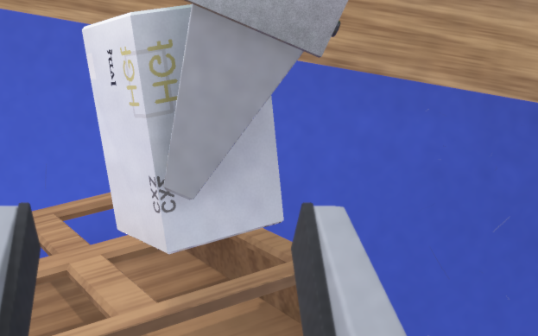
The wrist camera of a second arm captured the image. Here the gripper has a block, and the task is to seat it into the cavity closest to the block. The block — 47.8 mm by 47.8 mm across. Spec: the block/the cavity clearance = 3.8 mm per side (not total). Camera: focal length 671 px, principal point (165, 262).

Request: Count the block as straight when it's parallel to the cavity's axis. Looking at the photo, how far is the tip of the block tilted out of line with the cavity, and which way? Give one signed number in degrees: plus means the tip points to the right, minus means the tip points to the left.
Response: 2°

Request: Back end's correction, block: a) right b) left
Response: a

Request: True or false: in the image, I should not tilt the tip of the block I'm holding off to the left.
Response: False

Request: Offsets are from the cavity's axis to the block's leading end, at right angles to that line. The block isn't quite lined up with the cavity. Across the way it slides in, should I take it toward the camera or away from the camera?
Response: away

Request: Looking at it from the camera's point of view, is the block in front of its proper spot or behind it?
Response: front

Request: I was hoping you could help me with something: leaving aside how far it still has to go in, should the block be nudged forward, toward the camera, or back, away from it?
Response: back

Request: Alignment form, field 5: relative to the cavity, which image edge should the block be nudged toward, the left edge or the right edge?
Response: Left edge

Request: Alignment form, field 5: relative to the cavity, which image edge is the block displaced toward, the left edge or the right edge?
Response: Right edge

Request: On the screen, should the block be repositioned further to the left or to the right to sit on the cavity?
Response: It should be repositioned further to the left.

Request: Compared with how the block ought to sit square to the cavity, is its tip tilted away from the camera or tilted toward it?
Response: Toward it

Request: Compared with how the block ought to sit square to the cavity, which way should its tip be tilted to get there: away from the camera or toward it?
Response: Away from the camera

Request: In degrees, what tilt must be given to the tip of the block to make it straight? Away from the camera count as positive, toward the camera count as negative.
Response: +5°
